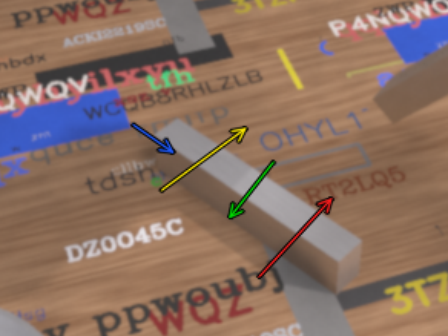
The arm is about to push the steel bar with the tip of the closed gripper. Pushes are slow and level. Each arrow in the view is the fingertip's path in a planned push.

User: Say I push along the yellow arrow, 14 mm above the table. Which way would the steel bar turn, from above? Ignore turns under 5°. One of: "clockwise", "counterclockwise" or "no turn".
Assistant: clockwise
